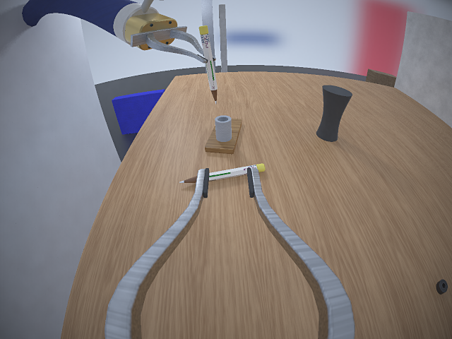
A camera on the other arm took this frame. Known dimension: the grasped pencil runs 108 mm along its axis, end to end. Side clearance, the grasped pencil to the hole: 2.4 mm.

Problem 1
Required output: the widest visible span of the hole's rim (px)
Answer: 10
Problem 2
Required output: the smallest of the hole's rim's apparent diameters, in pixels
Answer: 5
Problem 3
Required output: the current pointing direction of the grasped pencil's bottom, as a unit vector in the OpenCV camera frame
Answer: [0.13, 0.72, 0.68]
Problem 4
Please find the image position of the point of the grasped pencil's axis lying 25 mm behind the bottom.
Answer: [213, 87]
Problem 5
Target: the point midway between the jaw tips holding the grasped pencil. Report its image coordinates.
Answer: [210, 60]
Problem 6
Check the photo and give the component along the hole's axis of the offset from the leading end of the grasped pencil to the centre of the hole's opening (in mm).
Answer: 25.3
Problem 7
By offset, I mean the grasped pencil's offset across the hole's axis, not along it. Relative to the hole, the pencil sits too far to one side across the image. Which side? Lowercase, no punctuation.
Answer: left
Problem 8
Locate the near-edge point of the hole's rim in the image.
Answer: [223, 121]
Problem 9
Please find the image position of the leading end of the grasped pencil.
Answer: [216, 104]
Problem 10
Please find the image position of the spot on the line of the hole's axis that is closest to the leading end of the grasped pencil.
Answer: [222, 102]
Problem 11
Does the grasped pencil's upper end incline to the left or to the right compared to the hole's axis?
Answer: Left
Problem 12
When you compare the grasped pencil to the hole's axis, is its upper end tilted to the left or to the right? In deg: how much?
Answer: 6° left
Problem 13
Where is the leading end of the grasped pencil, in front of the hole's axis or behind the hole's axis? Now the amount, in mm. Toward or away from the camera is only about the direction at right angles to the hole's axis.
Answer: Hard to tell from this view: probably between 9.0 mm in front and 5.0 mm behind. A closer look or another angle would help.
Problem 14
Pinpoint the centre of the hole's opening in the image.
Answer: [223, 118]
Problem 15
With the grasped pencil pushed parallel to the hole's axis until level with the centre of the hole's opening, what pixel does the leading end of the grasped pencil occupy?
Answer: [217, 120]
